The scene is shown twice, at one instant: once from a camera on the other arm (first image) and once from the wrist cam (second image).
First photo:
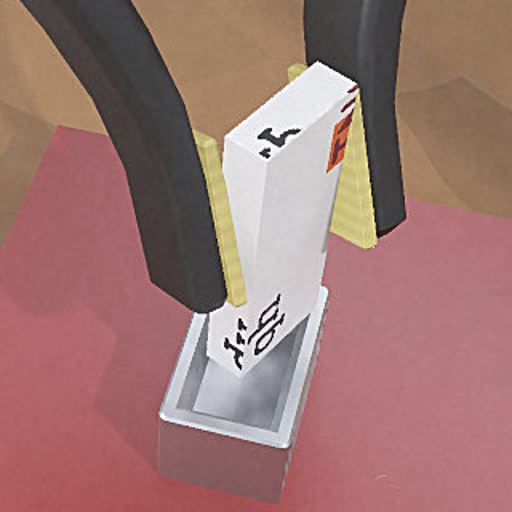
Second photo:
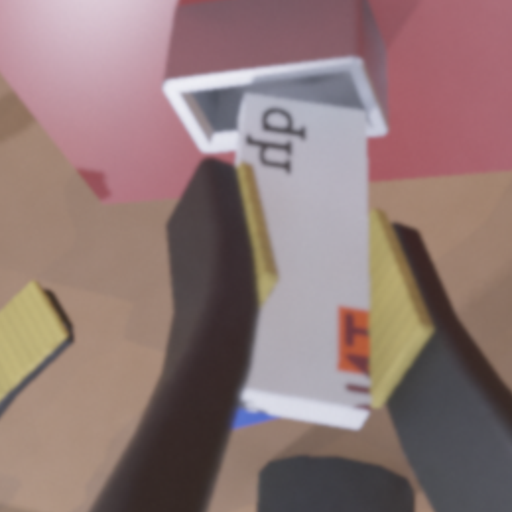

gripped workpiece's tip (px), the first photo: (262, 331)
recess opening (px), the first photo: (247, 349)
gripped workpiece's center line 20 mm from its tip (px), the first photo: (275, 236)
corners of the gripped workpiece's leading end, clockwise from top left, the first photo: (206, 355), (282, 285), (316, 307), (240, 379)
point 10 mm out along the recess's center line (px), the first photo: (253, 304)
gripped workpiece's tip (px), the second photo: (301, 113)
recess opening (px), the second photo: (275, 110)
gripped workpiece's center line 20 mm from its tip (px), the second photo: (297, 237)
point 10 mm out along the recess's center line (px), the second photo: (271, 169)
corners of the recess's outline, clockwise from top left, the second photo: (187, 95), (343, 76), (363, 125), (214, 140)
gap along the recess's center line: 0 mm
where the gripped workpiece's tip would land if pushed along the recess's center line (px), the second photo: (301, 112)
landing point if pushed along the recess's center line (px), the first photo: (261, 331)
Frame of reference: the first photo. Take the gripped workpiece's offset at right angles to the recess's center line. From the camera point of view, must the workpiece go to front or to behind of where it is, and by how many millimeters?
To front, 3 mm
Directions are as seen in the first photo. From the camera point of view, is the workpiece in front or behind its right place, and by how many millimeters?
Behind, 3 mm
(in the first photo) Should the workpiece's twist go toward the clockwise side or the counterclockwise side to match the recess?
counterclockwise
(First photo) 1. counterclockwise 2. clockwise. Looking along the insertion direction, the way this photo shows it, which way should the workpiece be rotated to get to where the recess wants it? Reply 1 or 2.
1
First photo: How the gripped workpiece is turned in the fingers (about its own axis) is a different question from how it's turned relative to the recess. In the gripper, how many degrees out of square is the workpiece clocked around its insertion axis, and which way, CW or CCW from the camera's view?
19° CCW
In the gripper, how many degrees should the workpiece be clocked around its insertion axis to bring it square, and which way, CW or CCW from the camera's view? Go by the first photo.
19° CW
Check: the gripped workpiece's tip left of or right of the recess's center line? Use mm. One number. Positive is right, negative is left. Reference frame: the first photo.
+2
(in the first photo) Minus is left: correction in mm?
-2 mm
